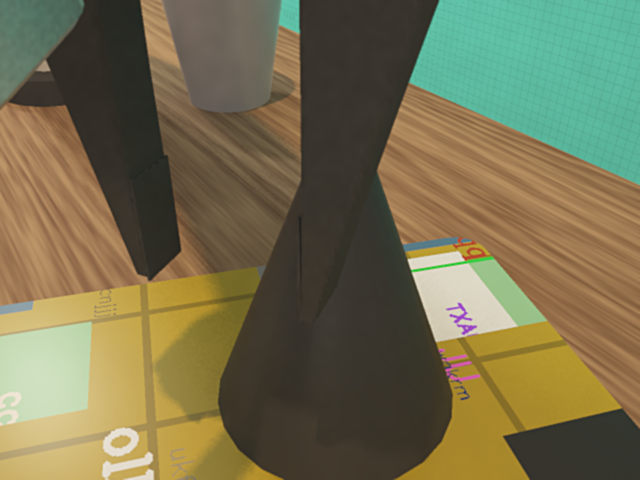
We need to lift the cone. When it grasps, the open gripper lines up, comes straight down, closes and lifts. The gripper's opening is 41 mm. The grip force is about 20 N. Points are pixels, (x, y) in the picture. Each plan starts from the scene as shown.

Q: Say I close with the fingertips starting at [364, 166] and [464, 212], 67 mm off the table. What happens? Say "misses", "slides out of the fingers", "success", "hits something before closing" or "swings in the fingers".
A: misses

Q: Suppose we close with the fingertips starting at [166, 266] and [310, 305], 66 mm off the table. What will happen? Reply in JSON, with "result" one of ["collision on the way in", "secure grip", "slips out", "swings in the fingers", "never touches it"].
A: {"result": "never touches it"}
